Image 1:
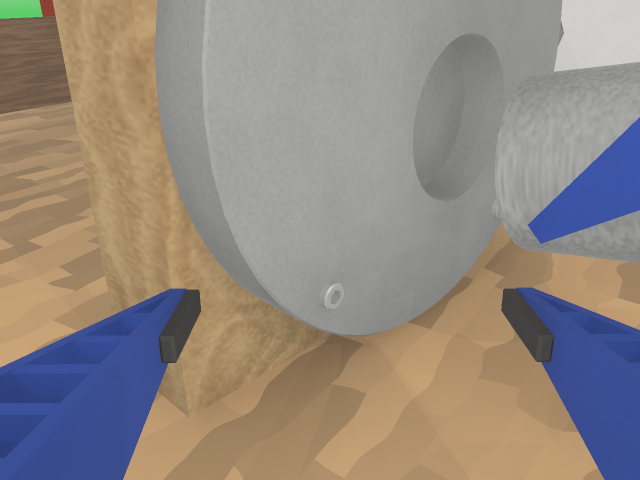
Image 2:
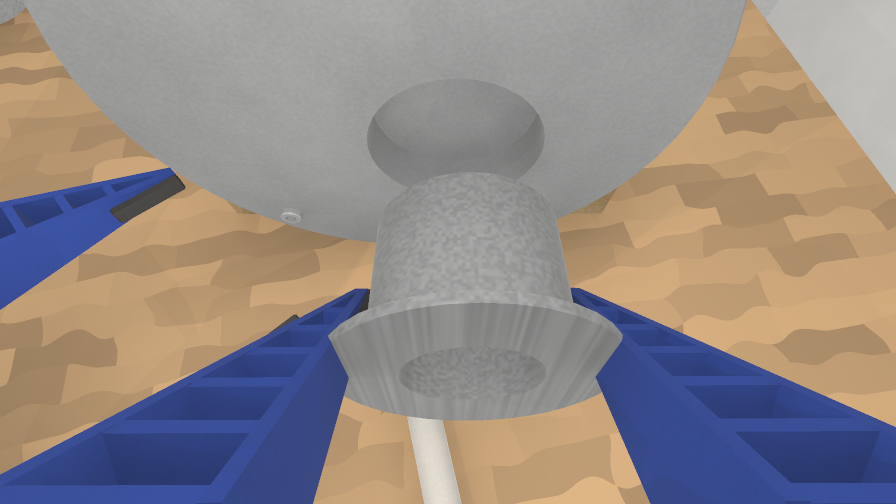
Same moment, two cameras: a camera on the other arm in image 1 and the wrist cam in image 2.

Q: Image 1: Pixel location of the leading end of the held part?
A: (538, 163)
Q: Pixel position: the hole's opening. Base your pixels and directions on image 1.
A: (462, 120)
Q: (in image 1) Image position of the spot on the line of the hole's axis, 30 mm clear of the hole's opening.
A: (587, 141)
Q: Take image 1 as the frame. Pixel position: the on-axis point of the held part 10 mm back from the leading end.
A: (583, 163)
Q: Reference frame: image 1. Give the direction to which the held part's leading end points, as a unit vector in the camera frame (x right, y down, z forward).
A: [-0.70, -0.10, 0.70]
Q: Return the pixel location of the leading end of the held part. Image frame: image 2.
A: (466, 237)
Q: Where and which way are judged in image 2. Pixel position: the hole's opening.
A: (455, 148)
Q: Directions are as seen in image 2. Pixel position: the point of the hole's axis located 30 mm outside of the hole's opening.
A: (457, 268)
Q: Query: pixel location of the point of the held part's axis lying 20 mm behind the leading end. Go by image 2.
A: (469, 317)
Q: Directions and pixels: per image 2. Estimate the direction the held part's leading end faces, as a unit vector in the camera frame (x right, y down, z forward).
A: [0.00, -0.80, 0.60]
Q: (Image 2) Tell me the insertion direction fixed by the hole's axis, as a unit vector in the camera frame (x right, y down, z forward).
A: [0.00, -0.90, 0.43]
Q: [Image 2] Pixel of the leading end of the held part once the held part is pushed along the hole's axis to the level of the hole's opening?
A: (465, 167)
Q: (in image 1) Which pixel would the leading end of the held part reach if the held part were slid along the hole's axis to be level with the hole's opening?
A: (464, 149)
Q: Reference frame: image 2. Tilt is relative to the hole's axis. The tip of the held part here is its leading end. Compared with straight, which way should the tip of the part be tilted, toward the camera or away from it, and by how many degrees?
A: Toward the camera, 11°
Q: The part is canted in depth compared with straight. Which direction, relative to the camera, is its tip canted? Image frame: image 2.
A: Away from the camera
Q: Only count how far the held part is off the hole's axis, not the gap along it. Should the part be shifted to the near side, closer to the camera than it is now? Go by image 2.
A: Yes
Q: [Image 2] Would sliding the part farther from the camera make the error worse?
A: Yes
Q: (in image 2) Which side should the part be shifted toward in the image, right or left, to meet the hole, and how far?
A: Left, 2 mm
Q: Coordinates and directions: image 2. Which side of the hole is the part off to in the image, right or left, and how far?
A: Right, 2 mm
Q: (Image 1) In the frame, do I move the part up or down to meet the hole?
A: up
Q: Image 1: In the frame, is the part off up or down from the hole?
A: down
